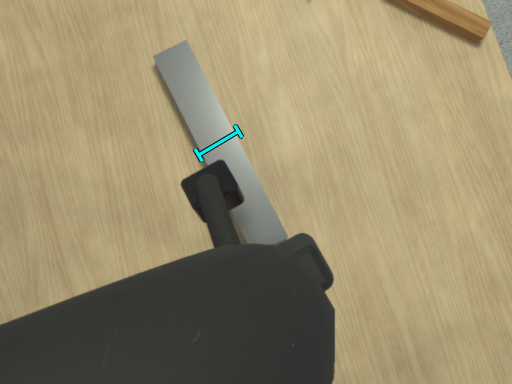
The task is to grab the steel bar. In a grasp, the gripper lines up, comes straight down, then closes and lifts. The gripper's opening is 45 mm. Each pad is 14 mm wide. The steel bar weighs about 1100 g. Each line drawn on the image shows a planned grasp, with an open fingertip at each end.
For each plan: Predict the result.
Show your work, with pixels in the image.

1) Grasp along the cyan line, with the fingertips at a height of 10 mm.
Open fingertips: [198, 155] and [238, 131]
Way in: clear.
The fingers overlap it by 8 mm from their tips.
Width at the pads: 37 mm
Once gripped, the pads press on it about 5° from head-on.
Weight: about 1100 g
Center of mass: [219, 146], 4 mm horizontally from the middle of where it's gripped
The pads can hold that.
Answer: It's held firmly, and lifts cleanly.
